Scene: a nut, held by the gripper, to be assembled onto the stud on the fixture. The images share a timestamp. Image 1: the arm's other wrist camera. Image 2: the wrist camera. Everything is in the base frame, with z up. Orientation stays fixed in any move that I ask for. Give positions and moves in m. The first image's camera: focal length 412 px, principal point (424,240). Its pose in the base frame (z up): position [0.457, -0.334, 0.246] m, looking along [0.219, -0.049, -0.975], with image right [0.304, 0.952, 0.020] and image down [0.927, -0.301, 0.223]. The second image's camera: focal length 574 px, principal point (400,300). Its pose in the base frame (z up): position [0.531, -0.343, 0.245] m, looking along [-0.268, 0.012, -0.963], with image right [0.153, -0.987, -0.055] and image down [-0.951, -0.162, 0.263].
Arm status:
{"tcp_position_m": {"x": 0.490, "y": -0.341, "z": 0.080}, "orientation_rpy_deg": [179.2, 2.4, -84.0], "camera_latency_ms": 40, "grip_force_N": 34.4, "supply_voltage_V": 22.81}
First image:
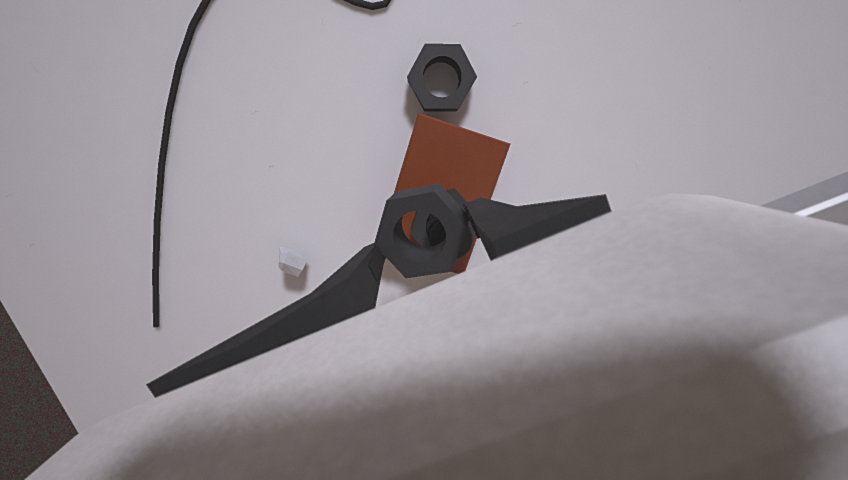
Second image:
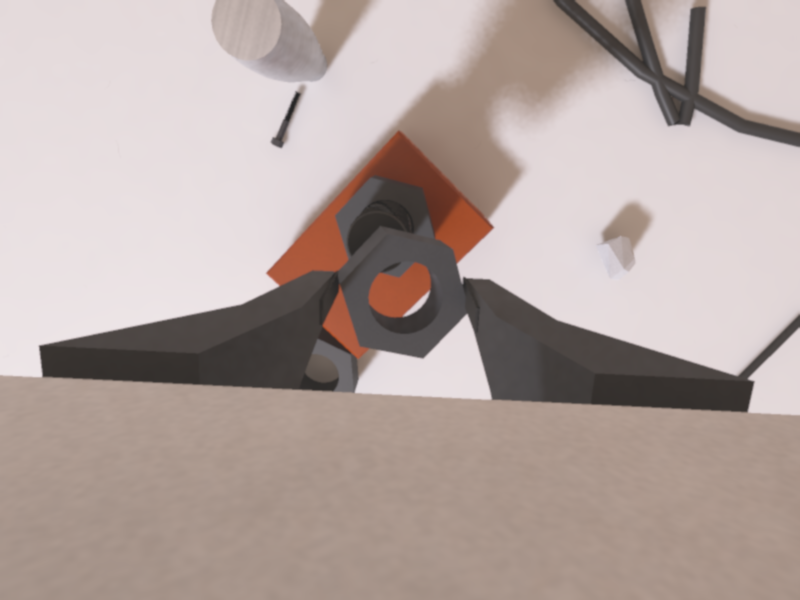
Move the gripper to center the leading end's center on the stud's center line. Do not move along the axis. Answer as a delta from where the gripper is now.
{"x": 0.011, "y": 0.008, "z": 0.000}
